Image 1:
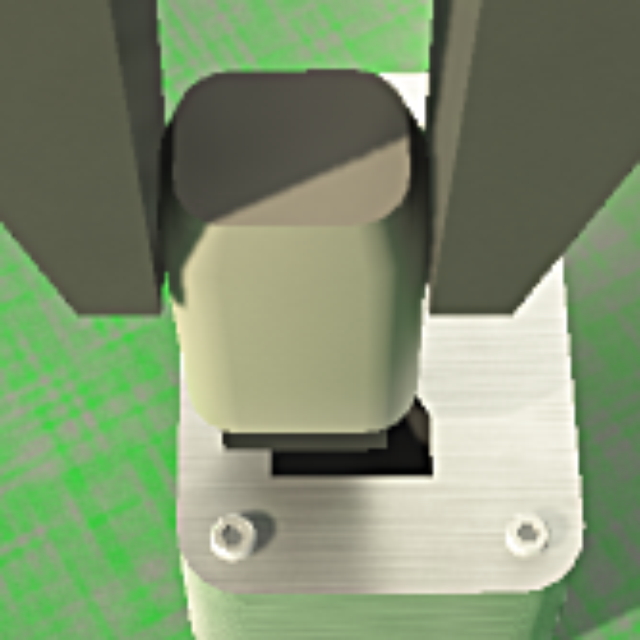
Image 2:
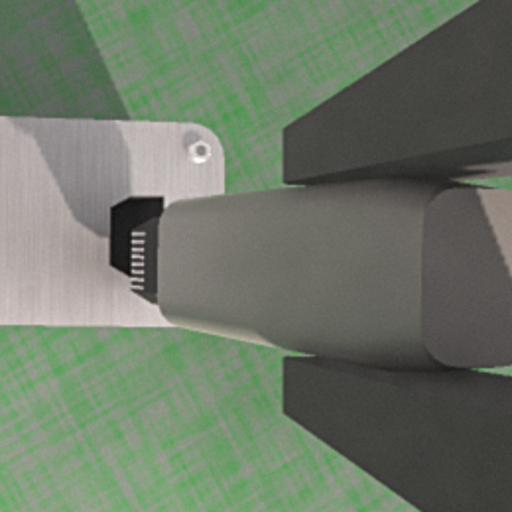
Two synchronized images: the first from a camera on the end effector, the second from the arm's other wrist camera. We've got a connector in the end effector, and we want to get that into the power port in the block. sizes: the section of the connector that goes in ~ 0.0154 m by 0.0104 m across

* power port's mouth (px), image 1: (350, 426)
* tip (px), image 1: (305, 399)
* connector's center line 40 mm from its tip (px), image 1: (294, 208)
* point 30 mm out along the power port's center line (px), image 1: (356, 282)
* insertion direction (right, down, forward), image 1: [0.01, 0.50, 0.87]
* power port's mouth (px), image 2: (137, 237)
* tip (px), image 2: (157, 260)
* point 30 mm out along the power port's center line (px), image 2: (253, 231)
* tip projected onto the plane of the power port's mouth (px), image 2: (137, 260)
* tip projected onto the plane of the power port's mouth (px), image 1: (305, 428)
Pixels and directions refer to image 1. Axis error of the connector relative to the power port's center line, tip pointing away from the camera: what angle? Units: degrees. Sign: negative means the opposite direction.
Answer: 3
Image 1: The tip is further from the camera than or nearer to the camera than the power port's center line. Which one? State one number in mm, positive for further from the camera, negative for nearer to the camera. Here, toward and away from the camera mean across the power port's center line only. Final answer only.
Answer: -0.2
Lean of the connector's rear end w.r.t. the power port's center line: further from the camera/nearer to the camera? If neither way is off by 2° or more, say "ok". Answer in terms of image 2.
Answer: further
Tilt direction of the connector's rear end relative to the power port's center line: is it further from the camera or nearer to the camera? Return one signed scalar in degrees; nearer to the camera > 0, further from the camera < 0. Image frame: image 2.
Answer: -3
